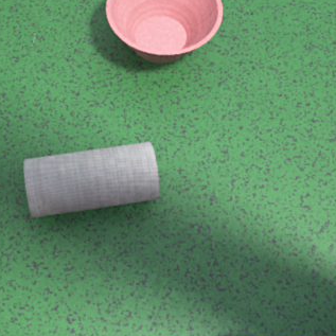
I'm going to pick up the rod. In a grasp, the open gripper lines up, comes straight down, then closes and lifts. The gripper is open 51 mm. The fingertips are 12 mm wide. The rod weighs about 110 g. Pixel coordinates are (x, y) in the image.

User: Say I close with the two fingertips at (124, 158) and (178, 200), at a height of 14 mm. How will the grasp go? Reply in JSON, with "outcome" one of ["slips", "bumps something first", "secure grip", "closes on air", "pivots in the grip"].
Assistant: {"outcome": "bumps something first"}
